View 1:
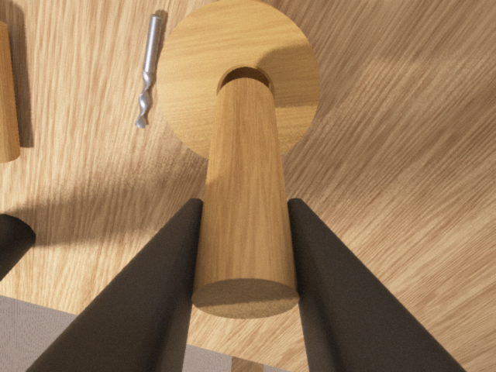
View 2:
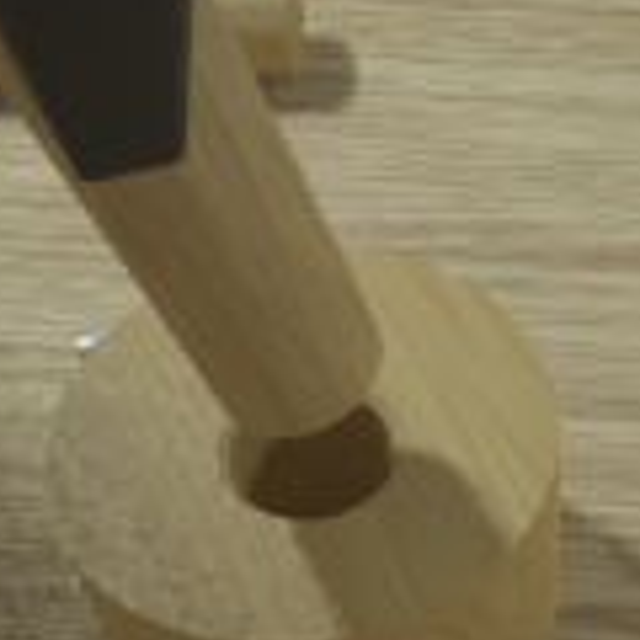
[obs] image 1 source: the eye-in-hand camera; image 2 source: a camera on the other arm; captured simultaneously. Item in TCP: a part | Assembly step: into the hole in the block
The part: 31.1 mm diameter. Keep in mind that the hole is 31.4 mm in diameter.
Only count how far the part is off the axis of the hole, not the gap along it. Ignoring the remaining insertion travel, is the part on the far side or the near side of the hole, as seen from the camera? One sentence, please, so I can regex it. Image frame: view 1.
It is on the near side.
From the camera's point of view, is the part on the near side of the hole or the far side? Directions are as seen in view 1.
The near side.
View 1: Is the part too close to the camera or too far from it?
Too close
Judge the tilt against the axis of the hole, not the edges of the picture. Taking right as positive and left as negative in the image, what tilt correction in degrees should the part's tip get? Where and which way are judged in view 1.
4.1°
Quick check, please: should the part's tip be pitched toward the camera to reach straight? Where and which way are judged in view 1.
No
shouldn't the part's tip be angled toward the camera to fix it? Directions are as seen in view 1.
no
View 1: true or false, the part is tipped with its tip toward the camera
true
